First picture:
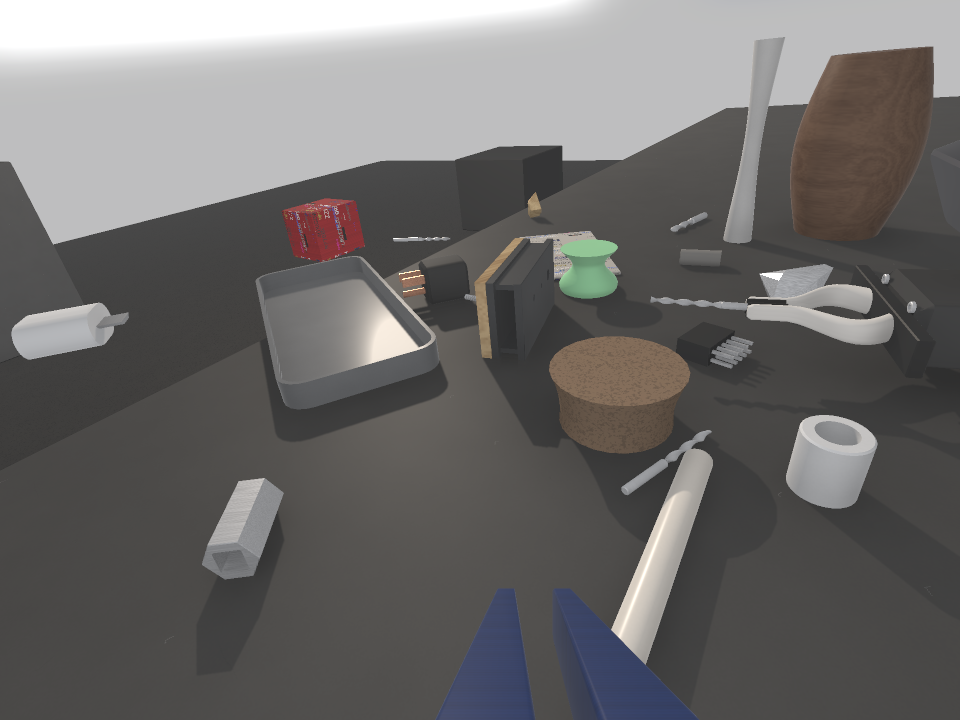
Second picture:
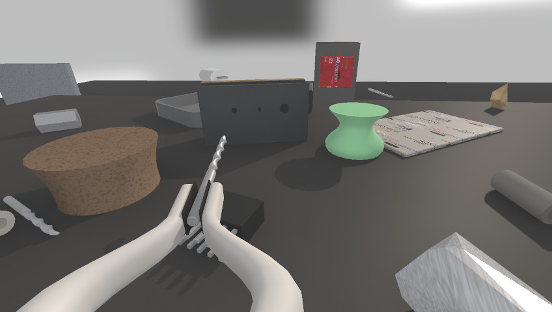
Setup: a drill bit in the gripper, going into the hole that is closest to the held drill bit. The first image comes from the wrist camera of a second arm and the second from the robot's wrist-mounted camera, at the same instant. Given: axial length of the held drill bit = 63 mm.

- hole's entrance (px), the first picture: (534, 297)
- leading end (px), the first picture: (650, 299)
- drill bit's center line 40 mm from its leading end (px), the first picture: (732, 305)
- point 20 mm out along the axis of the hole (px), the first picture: (568, 299)
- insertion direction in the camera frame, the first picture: [-0.94, -0.08, 0.33]
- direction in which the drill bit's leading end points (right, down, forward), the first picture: [-0.93, -0.12, 0.36]
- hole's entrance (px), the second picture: (234, 110)
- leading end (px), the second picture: (224, 138)
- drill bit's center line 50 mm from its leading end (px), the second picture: (202, 195)
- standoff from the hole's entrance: 65.0 mm
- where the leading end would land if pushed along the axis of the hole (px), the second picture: (232, 107)
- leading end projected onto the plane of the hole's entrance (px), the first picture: (533, 294)

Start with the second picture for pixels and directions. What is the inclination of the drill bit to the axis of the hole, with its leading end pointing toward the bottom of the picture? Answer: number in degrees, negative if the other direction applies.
-1

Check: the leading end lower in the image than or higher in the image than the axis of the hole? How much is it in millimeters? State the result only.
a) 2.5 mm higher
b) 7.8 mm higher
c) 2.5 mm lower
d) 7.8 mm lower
a

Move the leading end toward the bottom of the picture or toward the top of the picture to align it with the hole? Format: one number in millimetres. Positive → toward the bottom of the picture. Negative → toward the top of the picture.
2.5
